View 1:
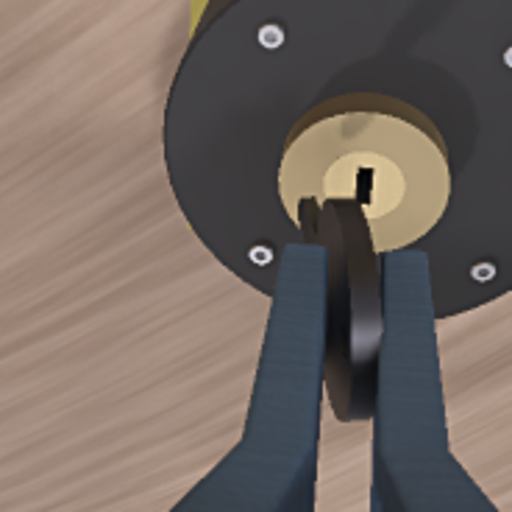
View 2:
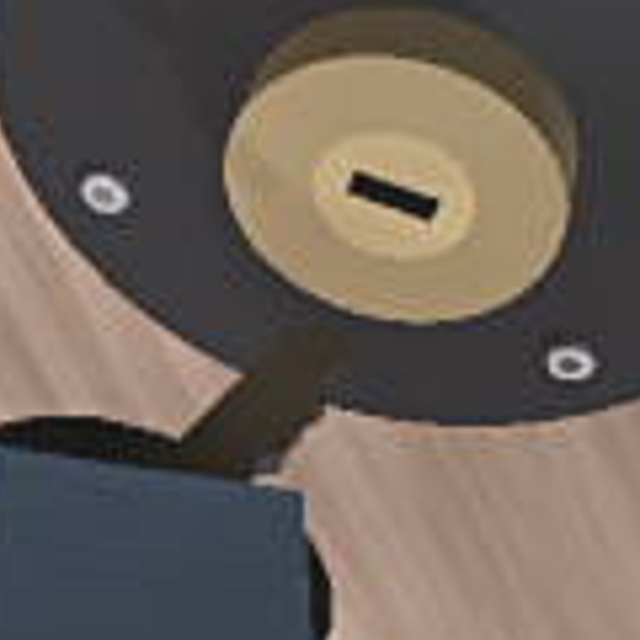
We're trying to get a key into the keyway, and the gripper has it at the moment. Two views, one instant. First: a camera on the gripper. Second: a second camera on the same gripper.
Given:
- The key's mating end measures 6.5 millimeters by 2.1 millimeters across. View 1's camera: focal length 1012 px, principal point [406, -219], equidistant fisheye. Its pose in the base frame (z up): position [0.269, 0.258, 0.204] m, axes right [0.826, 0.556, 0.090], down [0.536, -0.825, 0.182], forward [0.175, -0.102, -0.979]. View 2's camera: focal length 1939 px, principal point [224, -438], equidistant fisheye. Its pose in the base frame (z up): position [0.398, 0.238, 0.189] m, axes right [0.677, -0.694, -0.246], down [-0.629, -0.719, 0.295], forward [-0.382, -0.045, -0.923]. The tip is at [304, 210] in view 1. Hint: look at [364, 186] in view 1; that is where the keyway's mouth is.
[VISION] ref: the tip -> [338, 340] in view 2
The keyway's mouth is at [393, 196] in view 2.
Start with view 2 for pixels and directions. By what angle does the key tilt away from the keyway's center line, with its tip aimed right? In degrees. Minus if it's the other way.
14
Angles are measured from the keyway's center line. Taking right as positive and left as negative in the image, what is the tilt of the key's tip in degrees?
14°
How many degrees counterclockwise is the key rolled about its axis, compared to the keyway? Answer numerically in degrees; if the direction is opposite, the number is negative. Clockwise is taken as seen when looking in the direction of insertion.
2
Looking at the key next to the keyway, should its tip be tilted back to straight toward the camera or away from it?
Its tip should be tilted back toward the camera.
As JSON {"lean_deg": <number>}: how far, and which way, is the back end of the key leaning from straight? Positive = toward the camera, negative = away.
{"lean_deg": 13}
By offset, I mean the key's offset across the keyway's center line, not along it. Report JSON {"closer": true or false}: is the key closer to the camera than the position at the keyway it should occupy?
{"closer": false}
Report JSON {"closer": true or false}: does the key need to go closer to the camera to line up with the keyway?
{"closer": true}
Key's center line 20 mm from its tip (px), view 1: [325, 262]
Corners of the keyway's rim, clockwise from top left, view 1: [357, 166], [374, 167], [370, 205], [354, 203]
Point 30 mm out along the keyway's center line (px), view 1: [358, 308]
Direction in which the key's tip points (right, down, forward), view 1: [-0.23, 0.06, 0.97]
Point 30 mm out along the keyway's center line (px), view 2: [299, 485]
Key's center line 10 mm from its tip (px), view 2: [283, 401]
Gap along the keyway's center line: 8.2 mm
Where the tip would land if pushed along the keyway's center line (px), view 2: [361, 270]
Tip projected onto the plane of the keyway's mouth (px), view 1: [308, 181]
